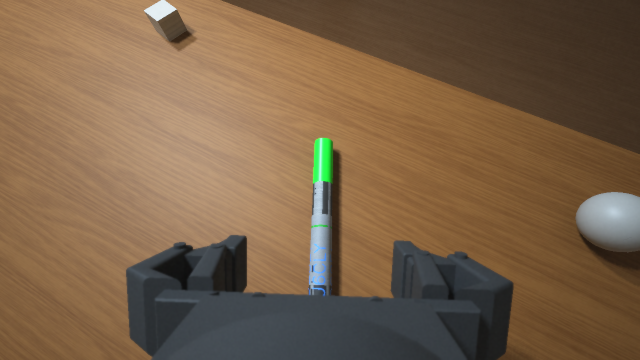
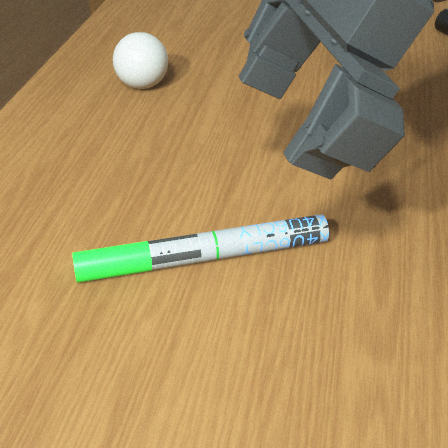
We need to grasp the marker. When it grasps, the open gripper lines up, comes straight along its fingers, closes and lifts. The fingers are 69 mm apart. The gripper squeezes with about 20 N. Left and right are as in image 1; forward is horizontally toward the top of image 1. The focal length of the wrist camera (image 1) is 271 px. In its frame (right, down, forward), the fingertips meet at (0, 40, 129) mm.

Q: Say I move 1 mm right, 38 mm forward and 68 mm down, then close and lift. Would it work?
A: Yes.

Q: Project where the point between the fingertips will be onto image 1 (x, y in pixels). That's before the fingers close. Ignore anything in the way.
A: (320, 222)

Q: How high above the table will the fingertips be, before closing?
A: 12 mm

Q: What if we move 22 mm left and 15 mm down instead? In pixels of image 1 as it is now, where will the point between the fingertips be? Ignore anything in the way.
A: (278, 267)

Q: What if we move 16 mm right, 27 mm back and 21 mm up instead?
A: (363, 333)

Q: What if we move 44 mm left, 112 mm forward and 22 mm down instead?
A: (257, 104)

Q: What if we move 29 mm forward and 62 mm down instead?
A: (319, 232)

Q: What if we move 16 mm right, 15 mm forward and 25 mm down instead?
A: (347, 241)

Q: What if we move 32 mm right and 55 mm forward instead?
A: (376, 161)

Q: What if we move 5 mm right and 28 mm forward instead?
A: (329, 206)

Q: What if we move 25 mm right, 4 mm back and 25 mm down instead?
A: (364, 277)
